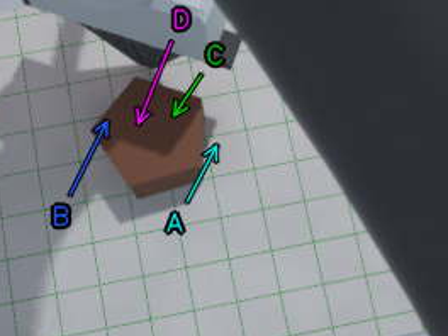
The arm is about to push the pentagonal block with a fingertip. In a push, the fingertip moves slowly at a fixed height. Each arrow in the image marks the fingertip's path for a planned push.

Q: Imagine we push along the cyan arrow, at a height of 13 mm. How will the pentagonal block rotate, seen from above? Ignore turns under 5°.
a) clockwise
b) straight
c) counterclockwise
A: c
